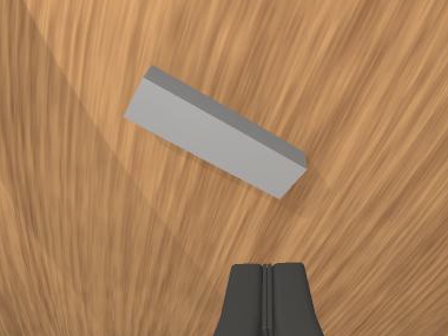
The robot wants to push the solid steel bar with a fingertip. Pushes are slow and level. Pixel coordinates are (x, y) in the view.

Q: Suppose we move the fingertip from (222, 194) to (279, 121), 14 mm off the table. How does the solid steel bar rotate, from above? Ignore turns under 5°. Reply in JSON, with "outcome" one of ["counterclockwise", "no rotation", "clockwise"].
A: {"outcome": "counterclockwise"}
